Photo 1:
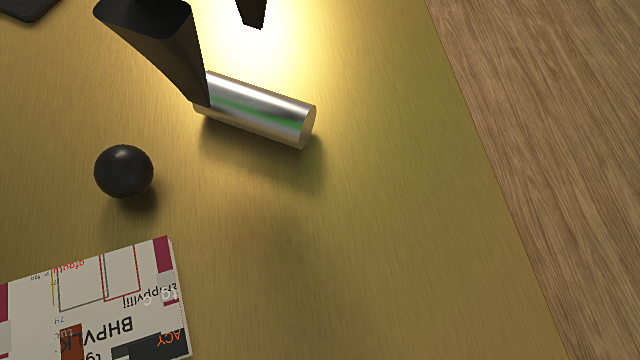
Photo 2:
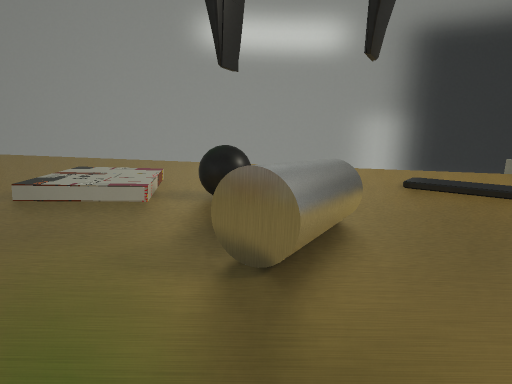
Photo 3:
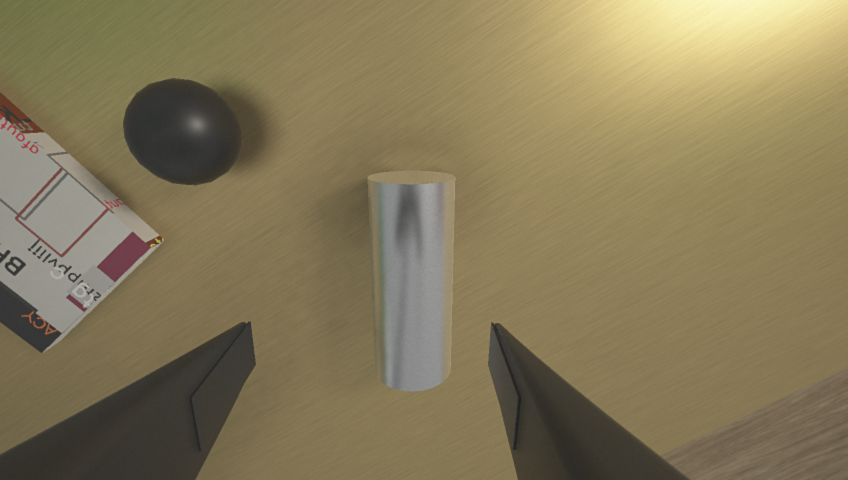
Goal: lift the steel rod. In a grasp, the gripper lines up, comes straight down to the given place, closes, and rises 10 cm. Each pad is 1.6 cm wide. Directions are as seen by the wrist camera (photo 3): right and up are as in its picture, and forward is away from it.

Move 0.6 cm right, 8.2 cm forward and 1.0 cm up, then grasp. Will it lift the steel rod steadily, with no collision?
Yes
